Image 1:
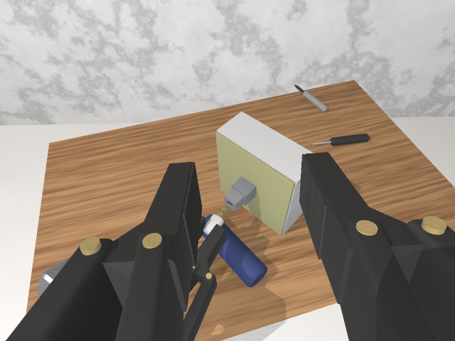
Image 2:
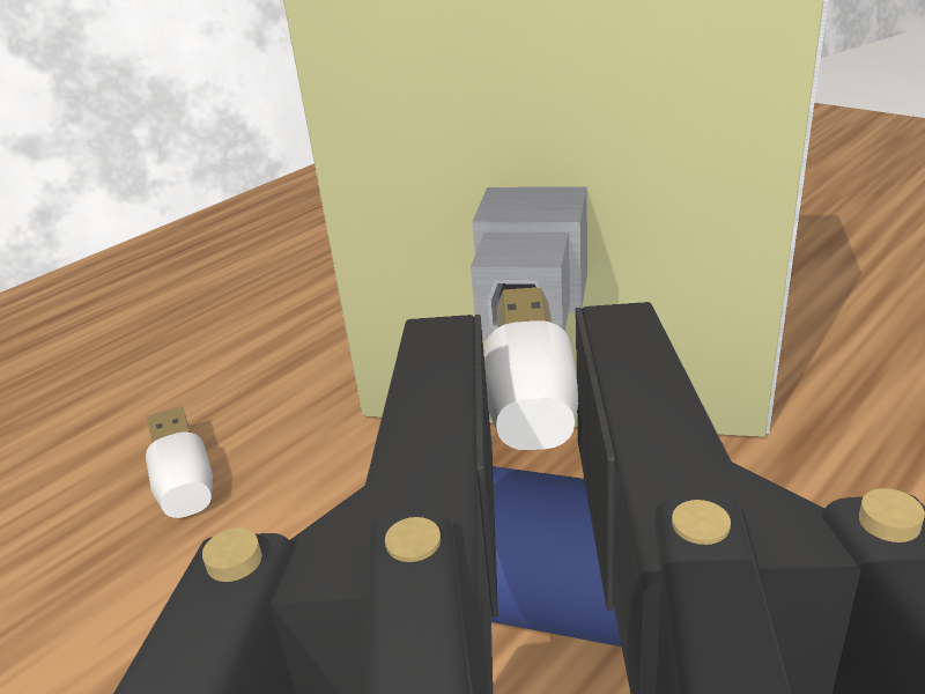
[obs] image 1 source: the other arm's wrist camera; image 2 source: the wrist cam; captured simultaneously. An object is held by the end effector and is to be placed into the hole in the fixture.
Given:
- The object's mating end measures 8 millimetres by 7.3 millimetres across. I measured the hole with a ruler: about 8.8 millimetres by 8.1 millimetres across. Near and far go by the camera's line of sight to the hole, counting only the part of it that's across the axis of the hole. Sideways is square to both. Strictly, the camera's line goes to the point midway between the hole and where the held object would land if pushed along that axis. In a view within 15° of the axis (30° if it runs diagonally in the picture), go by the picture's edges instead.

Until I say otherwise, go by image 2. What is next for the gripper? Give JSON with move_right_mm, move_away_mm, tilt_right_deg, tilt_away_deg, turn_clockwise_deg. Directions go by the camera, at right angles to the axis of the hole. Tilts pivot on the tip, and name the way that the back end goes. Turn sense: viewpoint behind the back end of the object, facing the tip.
{"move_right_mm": -1.0, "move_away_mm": 4.7, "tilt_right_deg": -10, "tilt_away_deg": 3, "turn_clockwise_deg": 0}
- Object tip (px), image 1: (225, 208)
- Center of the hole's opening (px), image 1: (229, 204)
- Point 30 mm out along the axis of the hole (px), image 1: (207, 224)
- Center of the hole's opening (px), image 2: (517, 305)
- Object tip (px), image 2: (522, 308)
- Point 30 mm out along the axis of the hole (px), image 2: (486, 415)
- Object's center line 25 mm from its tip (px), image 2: (533, 404)
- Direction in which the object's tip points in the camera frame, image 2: [0.00, -0.53, 0.85]
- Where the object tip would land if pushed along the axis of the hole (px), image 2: (529, 282)
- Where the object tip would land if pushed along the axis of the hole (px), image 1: (231, 203)
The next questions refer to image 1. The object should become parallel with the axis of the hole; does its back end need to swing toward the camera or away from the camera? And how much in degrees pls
Away, 4.8°
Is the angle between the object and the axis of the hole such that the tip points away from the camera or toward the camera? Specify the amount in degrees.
Away, 4.8°
